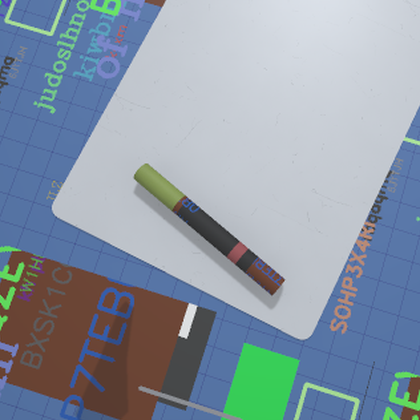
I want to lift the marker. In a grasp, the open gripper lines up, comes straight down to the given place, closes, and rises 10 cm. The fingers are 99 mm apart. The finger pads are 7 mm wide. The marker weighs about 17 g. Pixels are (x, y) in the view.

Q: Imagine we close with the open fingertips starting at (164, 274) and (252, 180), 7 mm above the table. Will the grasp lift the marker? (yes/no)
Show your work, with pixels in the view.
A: Way in: clear.
The fingers overlap it by 9 mm from their tips.
Width at the pads: 15 mm
Once gripped, the pads press on it head-on.
Weight: about 17 g
Center of mass: (208, 228), 0 mm horizontally from the middle of where it's gripped
The pads can hold that.
Answer: yes
